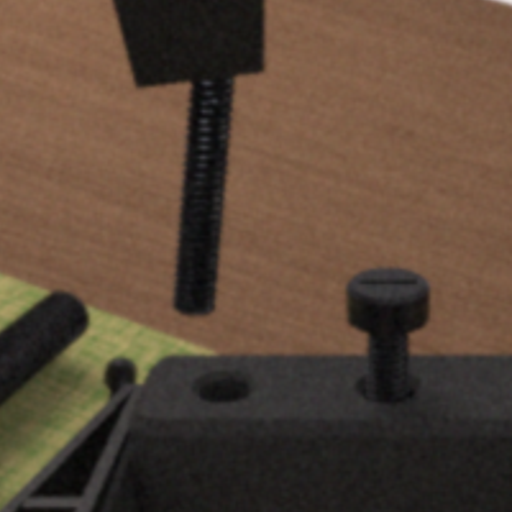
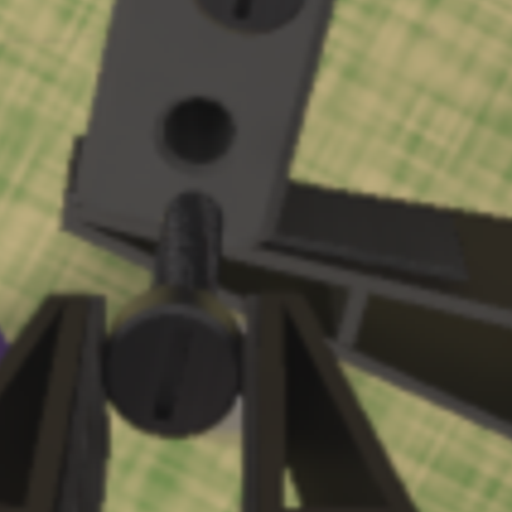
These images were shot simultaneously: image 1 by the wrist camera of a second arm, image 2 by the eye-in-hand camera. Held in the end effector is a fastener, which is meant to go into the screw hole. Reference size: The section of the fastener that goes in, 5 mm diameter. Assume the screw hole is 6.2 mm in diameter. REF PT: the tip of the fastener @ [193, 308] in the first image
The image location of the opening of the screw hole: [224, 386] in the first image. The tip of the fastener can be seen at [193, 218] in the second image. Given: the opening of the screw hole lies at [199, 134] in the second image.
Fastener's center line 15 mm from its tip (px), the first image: [204, 182]
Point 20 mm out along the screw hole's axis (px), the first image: [214, 227]
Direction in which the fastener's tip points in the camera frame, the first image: [-0.14, 0.93, 0.35]
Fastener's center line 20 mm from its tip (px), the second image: [182, 302]
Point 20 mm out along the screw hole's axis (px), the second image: [190, 238]
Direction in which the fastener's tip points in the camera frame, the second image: [0.03, -0.22, 0.97]
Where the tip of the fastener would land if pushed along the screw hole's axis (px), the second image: [198, 165]
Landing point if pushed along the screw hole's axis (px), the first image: [199, 388]
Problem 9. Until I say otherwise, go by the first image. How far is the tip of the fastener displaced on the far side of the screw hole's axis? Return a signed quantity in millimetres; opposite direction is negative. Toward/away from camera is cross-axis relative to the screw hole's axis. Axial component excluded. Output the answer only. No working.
0.0
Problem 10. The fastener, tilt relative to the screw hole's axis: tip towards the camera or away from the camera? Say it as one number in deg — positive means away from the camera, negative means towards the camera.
-0.8
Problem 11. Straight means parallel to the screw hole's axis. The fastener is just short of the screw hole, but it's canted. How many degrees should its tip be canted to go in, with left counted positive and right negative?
-8.2°
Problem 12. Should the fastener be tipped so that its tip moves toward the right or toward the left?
Its tip should move toward the right.
